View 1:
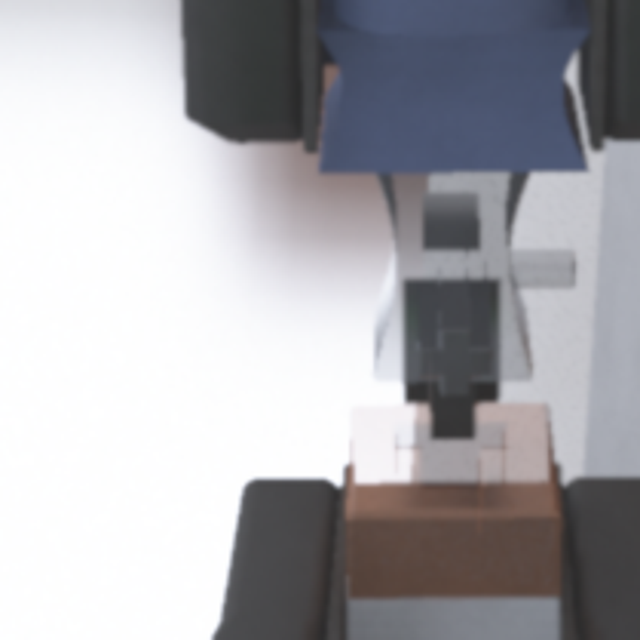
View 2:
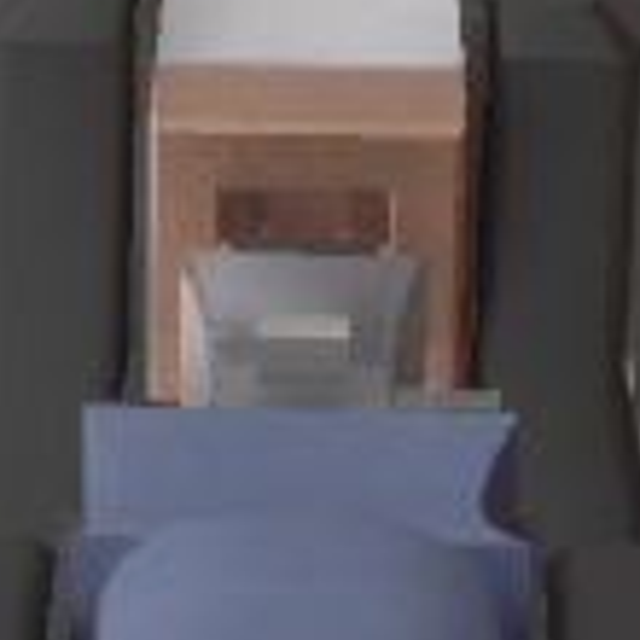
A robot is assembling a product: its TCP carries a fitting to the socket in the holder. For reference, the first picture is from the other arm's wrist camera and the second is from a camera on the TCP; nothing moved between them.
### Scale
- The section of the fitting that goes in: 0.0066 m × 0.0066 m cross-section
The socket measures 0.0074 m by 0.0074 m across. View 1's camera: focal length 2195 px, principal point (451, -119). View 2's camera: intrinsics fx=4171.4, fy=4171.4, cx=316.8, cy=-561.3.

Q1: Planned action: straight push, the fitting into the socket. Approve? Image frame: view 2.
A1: Yes. It's lined up and straight, so guide it straight in.
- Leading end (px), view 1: (451, 415)
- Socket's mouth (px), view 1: (451, 454)
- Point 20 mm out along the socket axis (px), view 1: (451, 180)
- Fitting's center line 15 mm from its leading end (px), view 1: (451, 209)
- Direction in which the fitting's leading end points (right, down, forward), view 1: [0.00, 0.96, 0.29]
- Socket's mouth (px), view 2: (305, 269)
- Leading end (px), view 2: (304, 301)
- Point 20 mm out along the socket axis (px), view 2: (300, 508)
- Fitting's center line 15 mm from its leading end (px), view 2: (301, 481)
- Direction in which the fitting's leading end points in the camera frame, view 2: [0.01, -0.28, 0.96]
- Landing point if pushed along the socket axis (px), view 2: (305, 269)
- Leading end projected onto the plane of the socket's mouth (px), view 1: (451, 454)
